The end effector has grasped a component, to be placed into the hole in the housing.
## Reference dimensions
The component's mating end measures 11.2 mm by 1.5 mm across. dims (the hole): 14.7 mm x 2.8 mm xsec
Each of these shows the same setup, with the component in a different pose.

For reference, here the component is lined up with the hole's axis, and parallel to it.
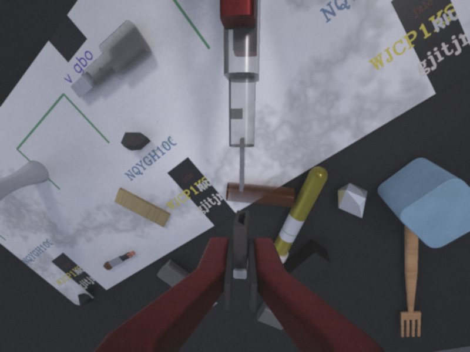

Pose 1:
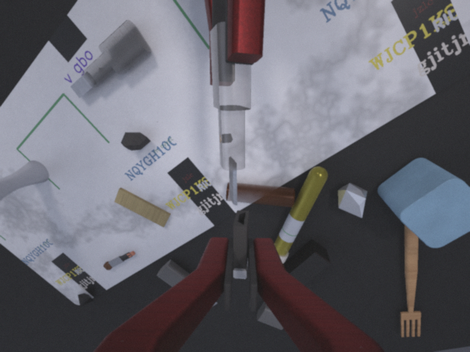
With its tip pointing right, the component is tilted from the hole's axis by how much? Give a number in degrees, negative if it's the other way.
+1

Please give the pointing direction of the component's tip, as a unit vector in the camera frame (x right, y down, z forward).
[0.02, 0.93, 0.36]
